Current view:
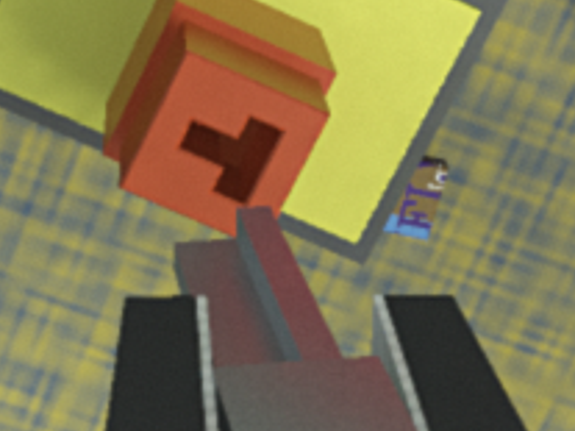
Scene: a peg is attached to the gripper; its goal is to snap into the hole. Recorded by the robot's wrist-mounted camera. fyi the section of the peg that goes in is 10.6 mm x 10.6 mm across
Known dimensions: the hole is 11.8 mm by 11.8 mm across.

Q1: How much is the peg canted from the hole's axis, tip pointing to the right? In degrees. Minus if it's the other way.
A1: -7

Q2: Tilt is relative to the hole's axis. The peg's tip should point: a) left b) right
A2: b

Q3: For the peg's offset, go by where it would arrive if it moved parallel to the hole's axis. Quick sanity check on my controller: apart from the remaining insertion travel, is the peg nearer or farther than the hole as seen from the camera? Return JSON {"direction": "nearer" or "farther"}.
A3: {"direction": "nearer"}

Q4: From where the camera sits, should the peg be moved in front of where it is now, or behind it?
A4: behind

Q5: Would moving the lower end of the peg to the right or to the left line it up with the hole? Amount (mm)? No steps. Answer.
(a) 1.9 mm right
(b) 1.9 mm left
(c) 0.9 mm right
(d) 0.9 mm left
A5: a

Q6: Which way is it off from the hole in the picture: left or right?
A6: Left

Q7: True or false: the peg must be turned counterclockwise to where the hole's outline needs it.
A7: False

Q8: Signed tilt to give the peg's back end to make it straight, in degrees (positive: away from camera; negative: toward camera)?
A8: -4°

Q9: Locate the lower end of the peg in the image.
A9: (220, 252)

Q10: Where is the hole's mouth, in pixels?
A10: (224, 152)

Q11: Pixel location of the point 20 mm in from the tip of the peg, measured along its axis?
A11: (256, 344)

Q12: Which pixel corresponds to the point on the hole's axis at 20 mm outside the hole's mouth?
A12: (232, 206)

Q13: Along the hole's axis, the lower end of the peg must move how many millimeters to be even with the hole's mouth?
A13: 42.7 mm

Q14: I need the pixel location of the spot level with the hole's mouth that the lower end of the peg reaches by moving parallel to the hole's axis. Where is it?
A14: (206, 126)

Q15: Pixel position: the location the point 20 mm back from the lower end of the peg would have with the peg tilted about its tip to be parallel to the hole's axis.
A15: (230, 334)
